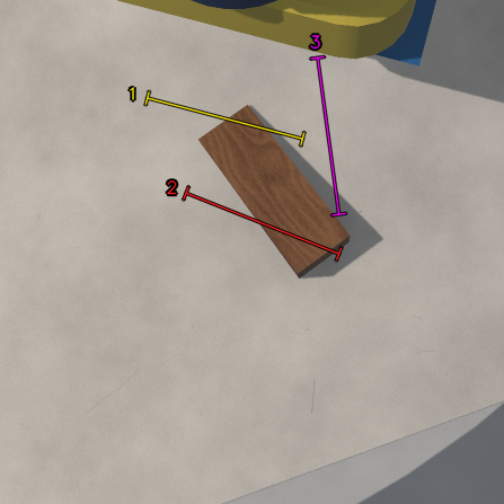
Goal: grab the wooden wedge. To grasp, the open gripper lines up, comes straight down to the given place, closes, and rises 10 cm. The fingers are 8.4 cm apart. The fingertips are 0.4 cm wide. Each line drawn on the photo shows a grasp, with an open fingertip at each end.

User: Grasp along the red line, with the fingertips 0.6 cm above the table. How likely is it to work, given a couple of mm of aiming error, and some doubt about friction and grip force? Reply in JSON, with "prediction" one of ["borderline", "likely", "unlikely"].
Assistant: {"prediction": "unlikely"}
